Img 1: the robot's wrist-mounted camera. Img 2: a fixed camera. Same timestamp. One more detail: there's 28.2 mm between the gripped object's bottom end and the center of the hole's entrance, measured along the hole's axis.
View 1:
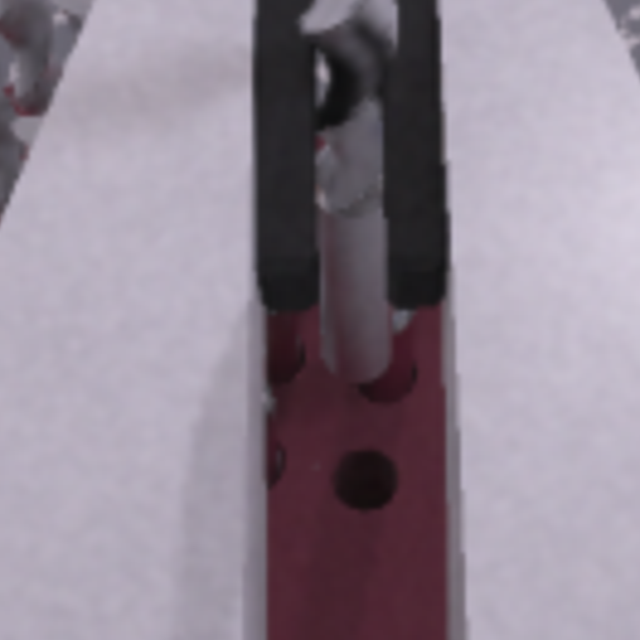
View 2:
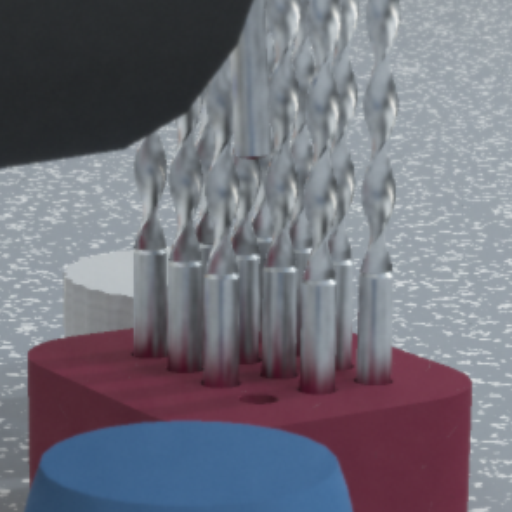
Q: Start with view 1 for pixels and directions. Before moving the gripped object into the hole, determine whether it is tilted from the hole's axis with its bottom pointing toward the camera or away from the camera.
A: Away
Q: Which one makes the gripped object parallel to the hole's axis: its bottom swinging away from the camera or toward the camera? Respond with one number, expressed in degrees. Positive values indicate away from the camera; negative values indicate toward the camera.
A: -4.6
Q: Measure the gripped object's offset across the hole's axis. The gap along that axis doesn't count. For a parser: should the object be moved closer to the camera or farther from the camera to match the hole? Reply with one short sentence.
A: It should be moved farther from the camera.
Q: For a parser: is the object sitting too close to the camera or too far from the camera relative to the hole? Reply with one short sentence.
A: It is too close to the camera.
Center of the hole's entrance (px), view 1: [365, 479]
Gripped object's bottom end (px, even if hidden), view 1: [357, 351]
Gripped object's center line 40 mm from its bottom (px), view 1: [349, 89]
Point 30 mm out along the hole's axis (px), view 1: [361, 323]
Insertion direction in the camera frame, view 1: [0.07, 0.49, 0.87]
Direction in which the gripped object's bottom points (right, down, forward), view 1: [0.07, 0.42, 0.90]
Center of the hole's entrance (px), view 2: [258, 398]
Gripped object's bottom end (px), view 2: [253, 156]
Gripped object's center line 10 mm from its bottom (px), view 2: [249, 67]
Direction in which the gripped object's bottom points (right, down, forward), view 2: [0.03, 0.95, 0.31]
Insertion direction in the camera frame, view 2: [-0.03, 0.97, 0.25]
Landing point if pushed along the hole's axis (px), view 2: [250, 399]
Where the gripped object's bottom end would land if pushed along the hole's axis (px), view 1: [361, 493]
